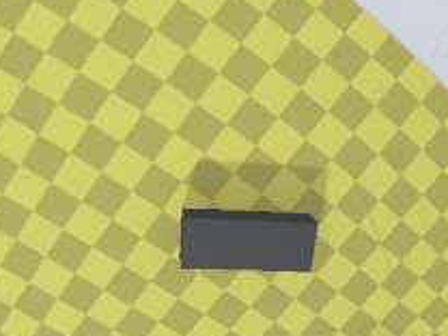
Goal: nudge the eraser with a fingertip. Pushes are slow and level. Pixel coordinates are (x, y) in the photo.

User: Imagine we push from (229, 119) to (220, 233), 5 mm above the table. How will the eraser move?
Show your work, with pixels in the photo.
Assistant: In the photo, it goes mostly down.
The center of mass is at (247, 240).
The push's line passes left of the center of mass.
Pushing down, left of the center of mass, turns it counterclockwise.
Answer: It slides, and turns counterclockwise by about 35° (seen from above).
